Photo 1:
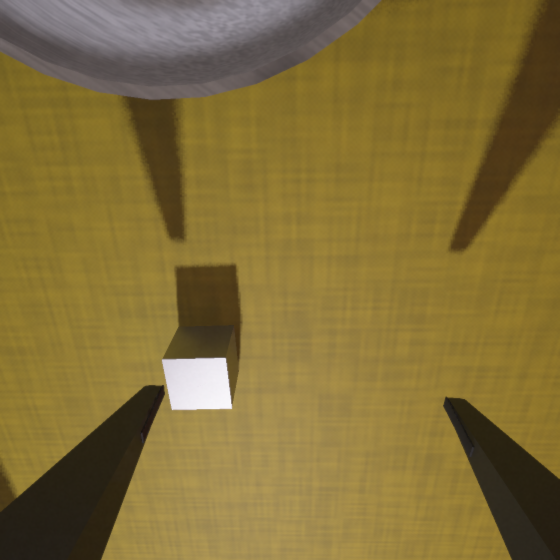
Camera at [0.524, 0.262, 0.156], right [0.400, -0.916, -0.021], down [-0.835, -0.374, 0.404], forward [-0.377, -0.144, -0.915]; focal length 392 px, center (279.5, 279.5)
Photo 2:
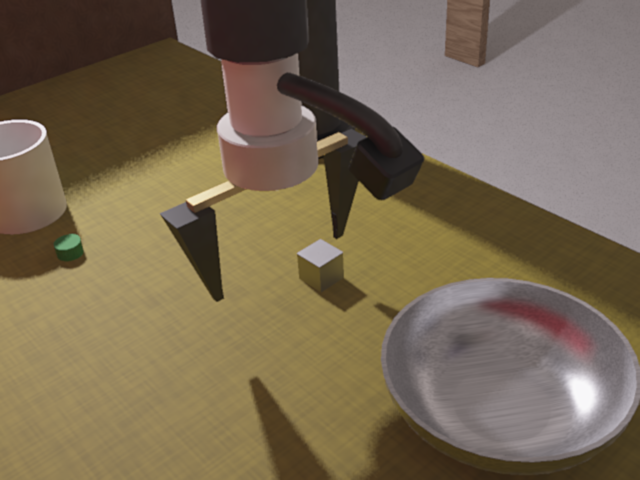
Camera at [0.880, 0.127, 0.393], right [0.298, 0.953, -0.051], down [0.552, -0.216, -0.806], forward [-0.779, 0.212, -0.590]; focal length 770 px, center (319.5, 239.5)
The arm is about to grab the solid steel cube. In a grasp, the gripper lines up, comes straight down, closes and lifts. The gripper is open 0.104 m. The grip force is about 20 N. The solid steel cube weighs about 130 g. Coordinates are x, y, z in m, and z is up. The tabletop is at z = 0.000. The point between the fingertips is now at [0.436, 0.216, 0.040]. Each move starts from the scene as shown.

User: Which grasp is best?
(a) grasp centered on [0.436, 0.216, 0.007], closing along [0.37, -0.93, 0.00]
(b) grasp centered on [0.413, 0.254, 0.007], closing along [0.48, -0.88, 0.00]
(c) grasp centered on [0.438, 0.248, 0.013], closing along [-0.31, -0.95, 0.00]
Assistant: (b)

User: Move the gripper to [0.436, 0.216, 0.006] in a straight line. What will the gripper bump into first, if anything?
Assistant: The solid steel cube

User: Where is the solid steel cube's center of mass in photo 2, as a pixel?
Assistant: [320, 265]
